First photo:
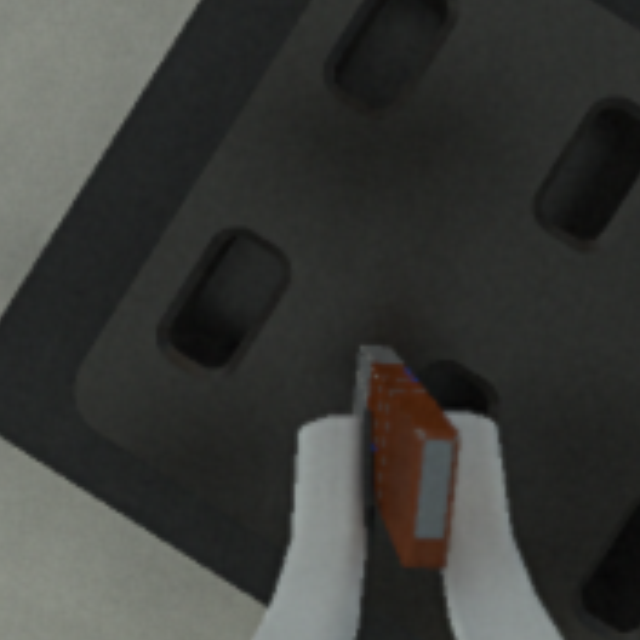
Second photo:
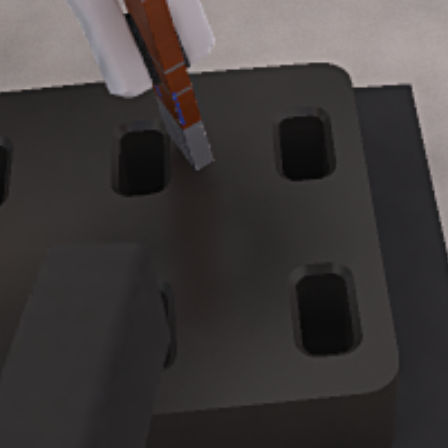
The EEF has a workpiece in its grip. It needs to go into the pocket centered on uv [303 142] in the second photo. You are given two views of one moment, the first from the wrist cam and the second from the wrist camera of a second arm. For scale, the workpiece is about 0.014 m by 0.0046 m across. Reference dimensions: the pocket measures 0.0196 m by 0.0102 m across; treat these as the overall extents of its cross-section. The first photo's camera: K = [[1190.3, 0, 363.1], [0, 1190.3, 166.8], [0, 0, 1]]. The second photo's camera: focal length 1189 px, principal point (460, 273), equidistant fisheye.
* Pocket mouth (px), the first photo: (223, 304)
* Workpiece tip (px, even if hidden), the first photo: (369, 393)
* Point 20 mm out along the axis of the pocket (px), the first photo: (203, 326)
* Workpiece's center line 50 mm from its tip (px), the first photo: (429, 495)
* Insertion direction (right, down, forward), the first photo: [0.02, -0.02, 1.00]
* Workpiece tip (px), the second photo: (190, 147)
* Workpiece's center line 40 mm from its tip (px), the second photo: (150, 18)
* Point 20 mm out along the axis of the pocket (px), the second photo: (301, 75)
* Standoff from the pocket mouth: 2.5 mm
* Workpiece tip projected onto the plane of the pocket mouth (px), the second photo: (191, 155)
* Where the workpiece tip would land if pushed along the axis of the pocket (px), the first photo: (370, 389)
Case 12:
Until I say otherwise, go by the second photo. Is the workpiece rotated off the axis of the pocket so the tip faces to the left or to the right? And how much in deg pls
Right, 6 degrees
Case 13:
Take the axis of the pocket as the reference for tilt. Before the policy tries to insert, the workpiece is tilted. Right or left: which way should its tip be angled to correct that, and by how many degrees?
Left, 6 degrees
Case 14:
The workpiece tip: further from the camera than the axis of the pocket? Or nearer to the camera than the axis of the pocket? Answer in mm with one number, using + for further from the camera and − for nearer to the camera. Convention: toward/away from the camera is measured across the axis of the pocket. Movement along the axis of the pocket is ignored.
-0.9
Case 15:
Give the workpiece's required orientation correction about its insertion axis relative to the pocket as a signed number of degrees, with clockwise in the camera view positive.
26°
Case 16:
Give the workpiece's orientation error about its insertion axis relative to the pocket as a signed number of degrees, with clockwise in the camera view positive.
-26°
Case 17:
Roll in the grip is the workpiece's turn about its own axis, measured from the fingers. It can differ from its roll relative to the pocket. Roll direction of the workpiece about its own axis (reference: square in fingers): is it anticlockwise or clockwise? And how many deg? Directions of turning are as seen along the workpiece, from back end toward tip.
Clockwise, 8 degrees
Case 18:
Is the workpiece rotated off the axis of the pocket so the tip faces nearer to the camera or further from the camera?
Further
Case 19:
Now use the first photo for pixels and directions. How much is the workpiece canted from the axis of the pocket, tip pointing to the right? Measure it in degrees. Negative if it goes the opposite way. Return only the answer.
-8
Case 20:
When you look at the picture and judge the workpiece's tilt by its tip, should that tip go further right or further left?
The tip should go further right.
